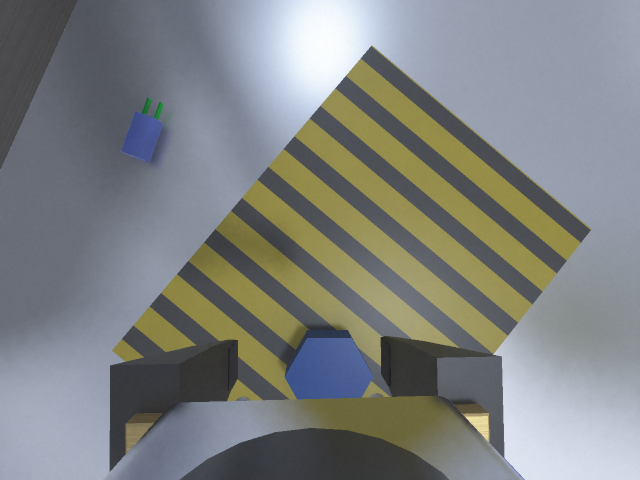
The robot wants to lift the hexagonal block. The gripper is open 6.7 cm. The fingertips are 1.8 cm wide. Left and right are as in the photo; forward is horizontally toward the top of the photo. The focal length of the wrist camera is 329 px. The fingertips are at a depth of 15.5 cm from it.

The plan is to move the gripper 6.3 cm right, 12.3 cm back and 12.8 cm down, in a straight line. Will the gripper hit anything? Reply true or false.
false

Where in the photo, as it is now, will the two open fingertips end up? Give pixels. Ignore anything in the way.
(344, 454) and (421, 452)

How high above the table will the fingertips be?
5.9 cm

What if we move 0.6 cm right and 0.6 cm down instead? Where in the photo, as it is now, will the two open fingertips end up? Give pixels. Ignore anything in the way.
(252, 354) and (389, 351)

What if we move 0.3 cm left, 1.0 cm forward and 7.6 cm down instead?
(257, 308) and (353, 307)

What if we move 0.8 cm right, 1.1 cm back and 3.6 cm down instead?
(264, 357) and (380, 354)

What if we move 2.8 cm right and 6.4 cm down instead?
(300, 326) and (400, 324)

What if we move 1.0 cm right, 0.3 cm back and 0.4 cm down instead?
(260, 361) and (399, 358)

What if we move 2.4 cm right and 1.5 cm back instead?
(290, 390) and (431, 386)

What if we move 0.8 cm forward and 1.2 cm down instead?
(243, 335) and (375, 333)
